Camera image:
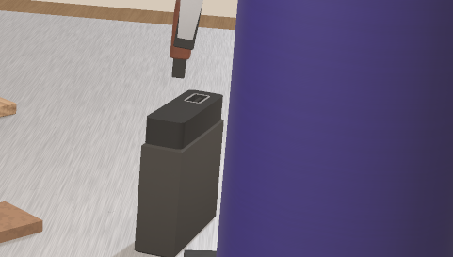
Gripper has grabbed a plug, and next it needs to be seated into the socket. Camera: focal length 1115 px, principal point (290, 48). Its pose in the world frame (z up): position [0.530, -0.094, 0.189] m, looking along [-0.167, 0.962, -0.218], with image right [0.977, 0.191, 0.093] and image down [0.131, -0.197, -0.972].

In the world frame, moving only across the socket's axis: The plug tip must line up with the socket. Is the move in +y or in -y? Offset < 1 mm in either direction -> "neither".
-y
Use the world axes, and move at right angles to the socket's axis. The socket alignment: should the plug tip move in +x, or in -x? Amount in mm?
11.7 mm +x
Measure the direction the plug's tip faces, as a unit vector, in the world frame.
[0.00, -0.06, -1.00]
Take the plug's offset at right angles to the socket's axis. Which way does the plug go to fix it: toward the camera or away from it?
Toward the camera, 12.0 mm.
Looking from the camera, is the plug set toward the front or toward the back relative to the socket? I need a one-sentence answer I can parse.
It is set toward the back.
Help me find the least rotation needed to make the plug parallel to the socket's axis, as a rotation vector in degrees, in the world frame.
[3, 0, 0]
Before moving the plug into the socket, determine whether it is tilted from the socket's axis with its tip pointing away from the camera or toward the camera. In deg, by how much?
3 deg toward
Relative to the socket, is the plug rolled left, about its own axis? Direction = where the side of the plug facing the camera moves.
no
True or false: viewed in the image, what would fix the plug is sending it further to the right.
True
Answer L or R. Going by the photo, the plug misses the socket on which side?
L
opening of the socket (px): (197, 98)
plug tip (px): (178, 75)
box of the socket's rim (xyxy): [185, 94, 208, 102]
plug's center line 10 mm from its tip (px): (180, 53)
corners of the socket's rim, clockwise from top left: (185, 100), (195, 94), (208, 96), (198, 102)
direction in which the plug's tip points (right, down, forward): [-0.11, 0.98, 0.16]
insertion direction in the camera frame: [-0.09, 0.97, 0.22]
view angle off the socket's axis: 75 deg
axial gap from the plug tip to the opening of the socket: 6.5 mm
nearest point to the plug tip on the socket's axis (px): (198, 83)
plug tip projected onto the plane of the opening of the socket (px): (177, 89)
